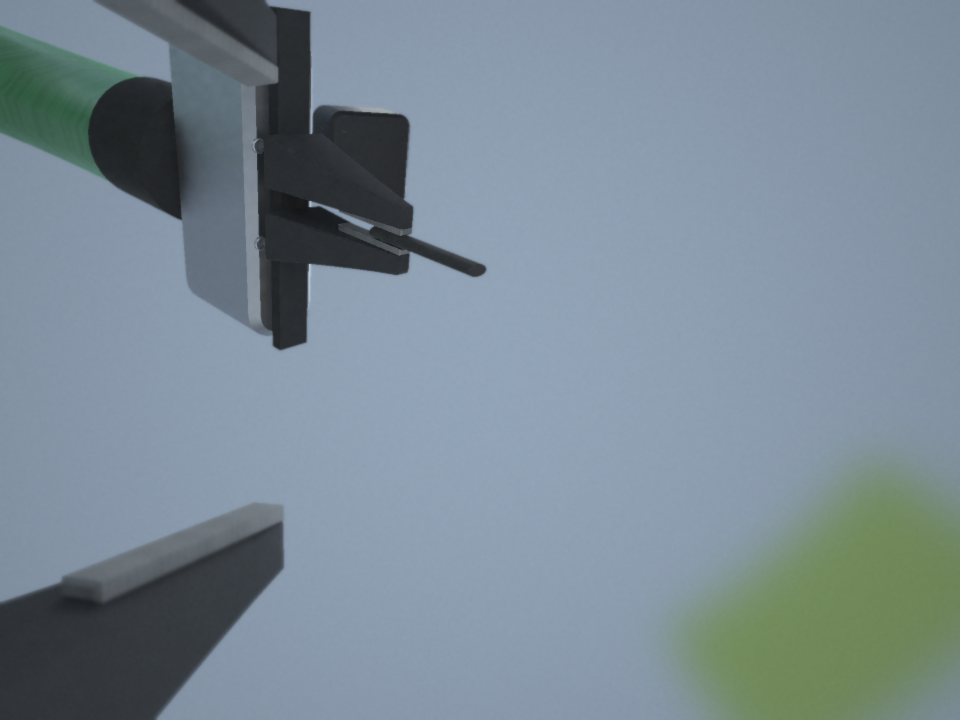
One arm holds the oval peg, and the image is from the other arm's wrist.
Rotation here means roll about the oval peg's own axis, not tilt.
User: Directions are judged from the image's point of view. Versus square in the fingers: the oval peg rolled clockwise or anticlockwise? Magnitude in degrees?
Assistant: 7.7 deg clockwise
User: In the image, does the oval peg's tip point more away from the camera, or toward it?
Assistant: toward
